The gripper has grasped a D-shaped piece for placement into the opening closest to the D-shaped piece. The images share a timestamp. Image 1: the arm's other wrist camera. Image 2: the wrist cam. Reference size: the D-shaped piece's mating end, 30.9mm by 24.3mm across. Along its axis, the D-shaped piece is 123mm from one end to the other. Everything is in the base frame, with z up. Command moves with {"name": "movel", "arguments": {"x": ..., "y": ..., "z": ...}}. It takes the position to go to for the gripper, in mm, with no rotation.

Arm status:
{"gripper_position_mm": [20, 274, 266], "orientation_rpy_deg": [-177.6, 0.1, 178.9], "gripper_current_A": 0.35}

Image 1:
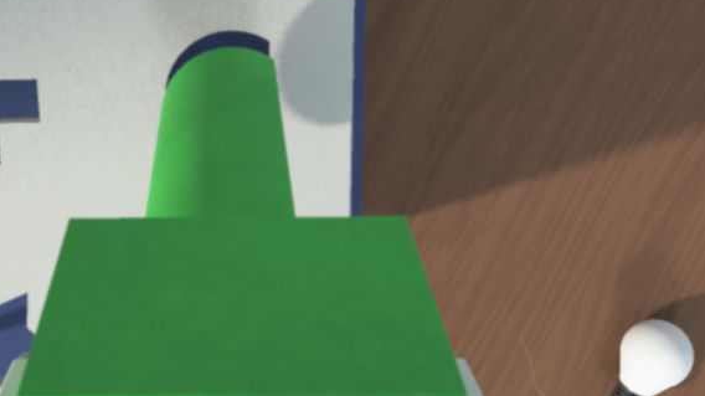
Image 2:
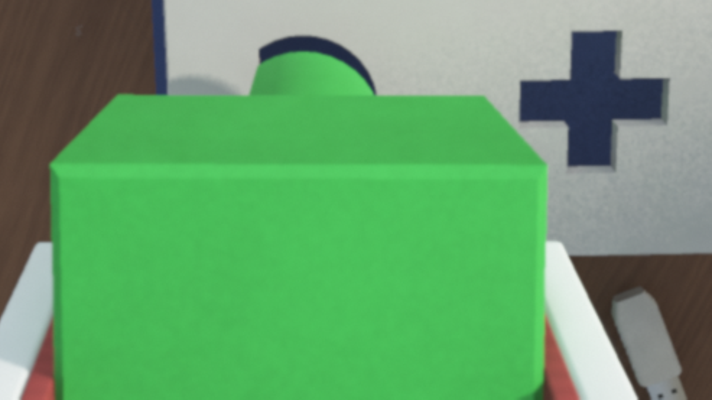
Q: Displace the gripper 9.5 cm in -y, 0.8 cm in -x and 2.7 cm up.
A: {"name": "movel", "arguments": {"x": 12, "y": 179, "z": 293}}
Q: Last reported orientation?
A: [-177.6, 0.1, 178.9]
